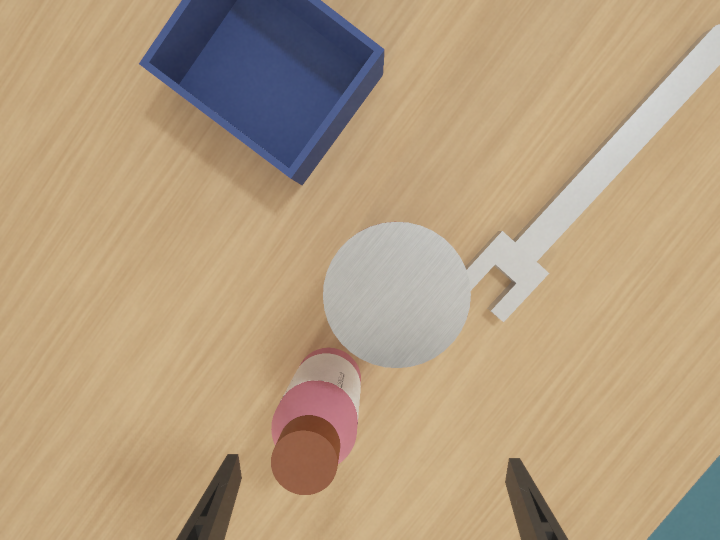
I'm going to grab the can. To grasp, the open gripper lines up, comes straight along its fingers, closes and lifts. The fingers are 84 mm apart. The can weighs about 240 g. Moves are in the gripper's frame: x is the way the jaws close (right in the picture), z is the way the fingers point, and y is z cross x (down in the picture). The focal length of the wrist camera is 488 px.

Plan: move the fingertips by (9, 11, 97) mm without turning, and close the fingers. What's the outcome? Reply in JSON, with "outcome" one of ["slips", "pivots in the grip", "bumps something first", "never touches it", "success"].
{"outcome": "slips"}

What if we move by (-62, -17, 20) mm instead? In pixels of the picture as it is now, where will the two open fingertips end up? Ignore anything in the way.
(70, 382) and (314, 384)

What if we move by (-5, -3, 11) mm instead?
(232, 434) and (484, 437)

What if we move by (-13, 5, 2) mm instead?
(202, 472) and (461, 476)

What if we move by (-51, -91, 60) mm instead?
(110, 141) and (347, 140)

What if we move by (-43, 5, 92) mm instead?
(201, 326) and (371, 327)

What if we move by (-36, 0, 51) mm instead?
(184, 368) and (388, 370)

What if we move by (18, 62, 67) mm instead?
(323, 452) and (494, 455)
